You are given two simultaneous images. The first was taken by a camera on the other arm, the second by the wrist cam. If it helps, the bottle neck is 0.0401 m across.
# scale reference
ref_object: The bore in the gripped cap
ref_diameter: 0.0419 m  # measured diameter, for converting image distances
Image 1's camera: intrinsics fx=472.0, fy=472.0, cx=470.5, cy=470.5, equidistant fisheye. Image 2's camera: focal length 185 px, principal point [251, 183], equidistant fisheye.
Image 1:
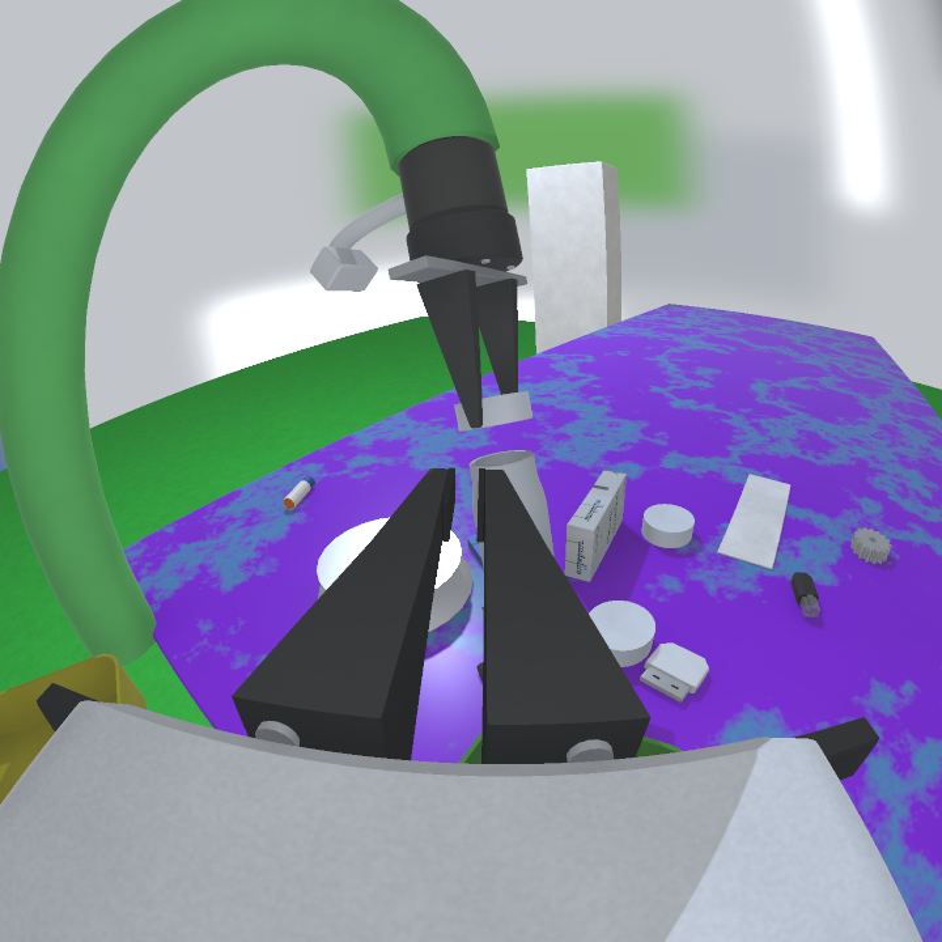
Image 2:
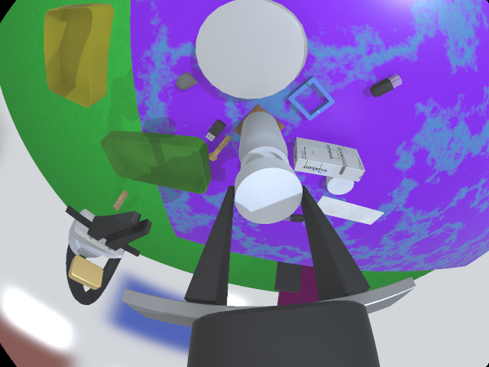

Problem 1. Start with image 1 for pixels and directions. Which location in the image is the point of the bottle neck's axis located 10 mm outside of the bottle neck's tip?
[498, 442]

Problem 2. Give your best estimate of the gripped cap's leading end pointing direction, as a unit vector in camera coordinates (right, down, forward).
[0.19, 0.98, 0.11]

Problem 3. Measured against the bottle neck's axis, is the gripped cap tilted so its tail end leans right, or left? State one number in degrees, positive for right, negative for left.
-1

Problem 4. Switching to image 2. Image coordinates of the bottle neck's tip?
[265, 169]

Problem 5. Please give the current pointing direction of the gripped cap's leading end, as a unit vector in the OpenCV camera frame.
[-0.09, -0.52, 0.85]

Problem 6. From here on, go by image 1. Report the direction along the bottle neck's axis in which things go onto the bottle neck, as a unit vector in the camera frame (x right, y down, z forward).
[0.18, 0.96, 0.22]

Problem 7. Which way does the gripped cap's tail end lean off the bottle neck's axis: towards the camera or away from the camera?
Away

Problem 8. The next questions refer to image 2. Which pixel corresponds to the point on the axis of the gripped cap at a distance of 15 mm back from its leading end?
[269, 197]

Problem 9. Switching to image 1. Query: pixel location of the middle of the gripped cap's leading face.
[496, 424]

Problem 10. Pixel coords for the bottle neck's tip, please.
[501, 458]

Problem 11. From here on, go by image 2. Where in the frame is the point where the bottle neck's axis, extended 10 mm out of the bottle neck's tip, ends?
[266, 176]

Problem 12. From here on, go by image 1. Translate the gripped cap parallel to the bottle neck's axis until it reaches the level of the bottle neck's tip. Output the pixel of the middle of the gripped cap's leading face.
[502, 458]

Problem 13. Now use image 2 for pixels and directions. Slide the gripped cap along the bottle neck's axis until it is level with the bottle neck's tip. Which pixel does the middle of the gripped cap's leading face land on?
[264, 170]

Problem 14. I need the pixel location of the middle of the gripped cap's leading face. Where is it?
[265, 185]

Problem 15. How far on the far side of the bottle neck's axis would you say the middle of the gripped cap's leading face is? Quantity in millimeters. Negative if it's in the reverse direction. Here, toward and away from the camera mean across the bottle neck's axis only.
0.8

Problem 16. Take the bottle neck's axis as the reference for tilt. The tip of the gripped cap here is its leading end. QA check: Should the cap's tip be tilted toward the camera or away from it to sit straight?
The tip should be tilted 3° toward the camera.

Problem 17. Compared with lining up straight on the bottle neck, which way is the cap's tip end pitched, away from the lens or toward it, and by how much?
Away from the lens, 3°
